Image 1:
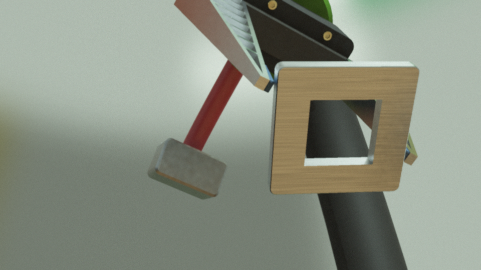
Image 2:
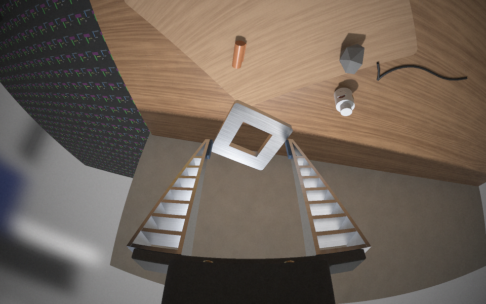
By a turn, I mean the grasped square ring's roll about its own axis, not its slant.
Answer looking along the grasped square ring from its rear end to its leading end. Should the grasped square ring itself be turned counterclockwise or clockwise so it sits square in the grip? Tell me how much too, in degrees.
28 deg counterclockwise
